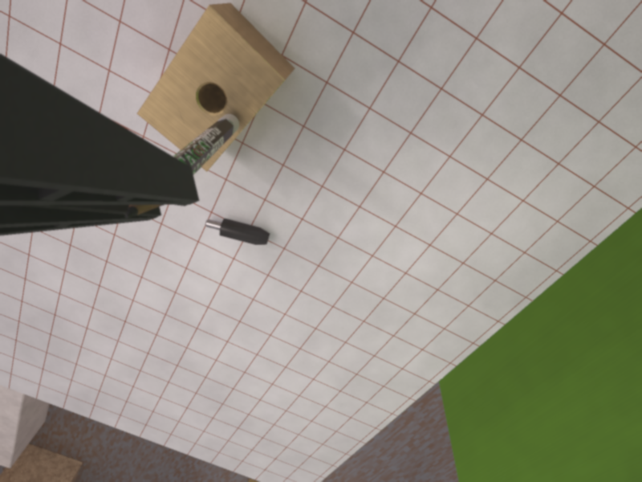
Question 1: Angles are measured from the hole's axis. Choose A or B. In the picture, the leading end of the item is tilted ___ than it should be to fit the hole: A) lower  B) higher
A
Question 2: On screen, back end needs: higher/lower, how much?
Lower, 3.3°
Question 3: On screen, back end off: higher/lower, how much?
Higher, 3.3°
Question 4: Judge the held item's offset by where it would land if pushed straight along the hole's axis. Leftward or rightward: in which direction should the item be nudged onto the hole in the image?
Leftward
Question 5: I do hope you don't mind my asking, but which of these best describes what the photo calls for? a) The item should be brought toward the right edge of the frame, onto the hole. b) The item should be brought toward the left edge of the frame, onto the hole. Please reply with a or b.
b
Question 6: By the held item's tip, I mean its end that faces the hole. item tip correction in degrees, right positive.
2.2
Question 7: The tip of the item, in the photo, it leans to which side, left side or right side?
left
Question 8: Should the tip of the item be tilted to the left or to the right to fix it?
The tip should be tilted to the right.
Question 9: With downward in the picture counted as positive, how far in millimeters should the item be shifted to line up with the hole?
-11 mm
